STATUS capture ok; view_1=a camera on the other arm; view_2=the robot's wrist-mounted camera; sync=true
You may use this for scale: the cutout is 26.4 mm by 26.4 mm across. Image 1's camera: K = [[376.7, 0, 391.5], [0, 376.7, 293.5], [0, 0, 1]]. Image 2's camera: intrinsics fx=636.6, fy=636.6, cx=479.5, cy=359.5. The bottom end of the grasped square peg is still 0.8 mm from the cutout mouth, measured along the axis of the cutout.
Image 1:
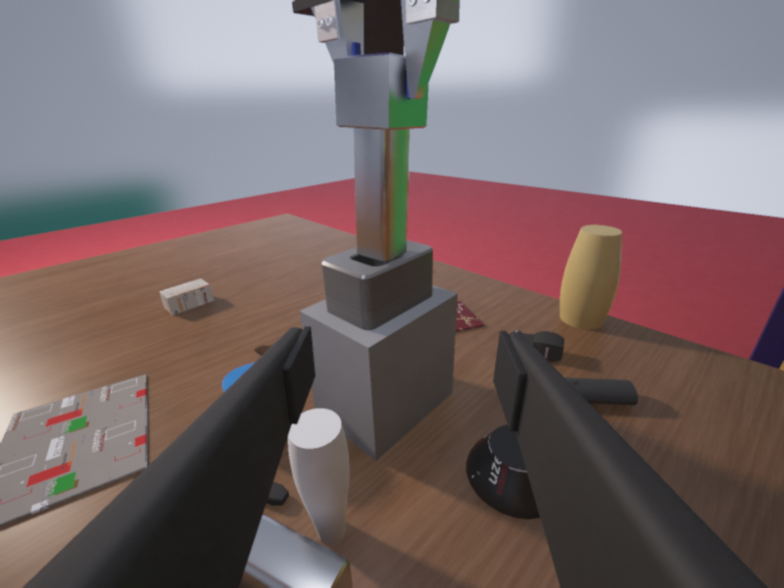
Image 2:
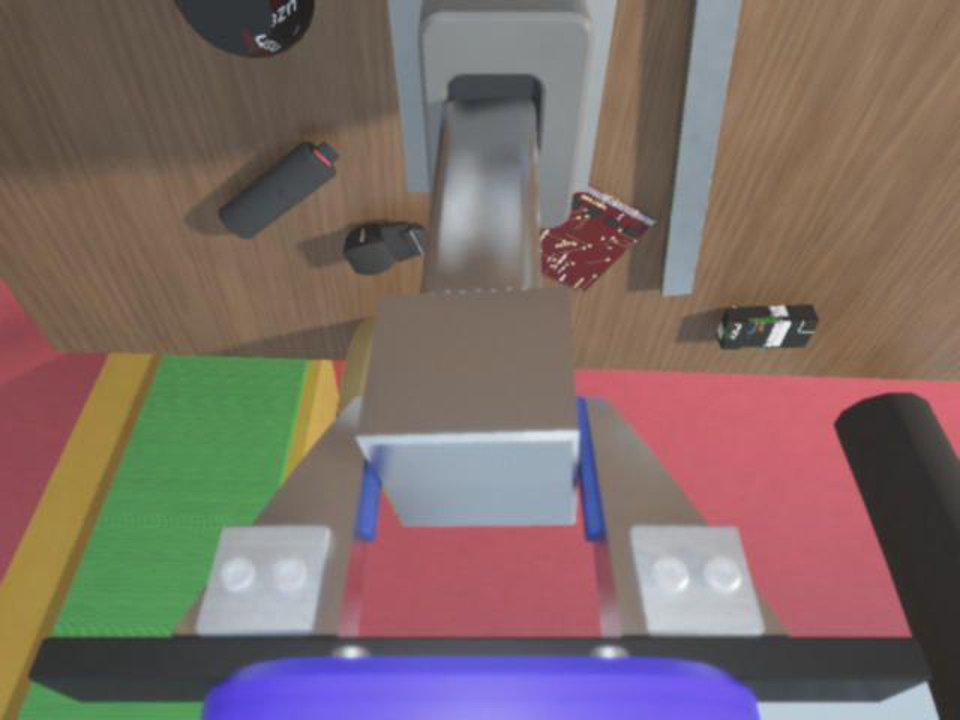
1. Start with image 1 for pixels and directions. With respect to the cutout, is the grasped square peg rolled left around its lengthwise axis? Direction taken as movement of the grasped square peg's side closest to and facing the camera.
No
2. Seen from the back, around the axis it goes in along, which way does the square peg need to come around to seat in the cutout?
Clockwise
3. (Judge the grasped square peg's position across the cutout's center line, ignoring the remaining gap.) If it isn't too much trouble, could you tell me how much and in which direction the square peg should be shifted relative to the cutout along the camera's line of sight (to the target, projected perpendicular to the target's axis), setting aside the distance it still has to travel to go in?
2.7 mm toward the camera
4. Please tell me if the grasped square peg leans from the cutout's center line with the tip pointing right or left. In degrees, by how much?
2.6° left
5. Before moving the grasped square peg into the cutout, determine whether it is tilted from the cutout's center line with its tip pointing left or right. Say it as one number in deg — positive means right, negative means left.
-2.6
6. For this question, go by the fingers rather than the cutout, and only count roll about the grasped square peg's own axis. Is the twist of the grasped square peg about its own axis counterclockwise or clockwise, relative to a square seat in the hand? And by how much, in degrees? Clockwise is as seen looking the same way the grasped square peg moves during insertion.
6.1° counterclockwise
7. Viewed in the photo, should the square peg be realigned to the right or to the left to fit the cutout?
Left
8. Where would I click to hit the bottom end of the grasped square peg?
(381, 253)
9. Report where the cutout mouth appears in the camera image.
(376, 256)
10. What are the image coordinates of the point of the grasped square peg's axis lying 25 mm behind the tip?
(381, 216)
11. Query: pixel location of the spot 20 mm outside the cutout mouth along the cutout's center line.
(374, 226)
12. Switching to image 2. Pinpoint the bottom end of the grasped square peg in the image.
(491, 137)
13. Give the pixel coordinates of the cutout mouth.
(493, 122)
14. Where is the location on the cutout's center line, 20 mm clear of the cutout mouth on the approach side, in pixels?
(494, 163)
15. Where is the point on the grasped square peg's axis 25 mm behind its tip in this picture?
(489, 193)
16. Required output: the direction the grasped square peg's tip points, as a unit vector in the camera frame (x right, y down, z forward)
[0.03, -0.80, 0.60]
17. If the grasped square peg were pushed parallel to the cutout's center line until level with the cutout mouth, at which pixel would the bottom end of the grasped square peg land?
(491, 136)
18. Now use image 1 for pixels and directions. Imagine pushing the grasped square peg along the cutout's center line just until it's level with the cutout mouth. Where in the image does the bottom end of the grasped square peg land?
(381, 254)
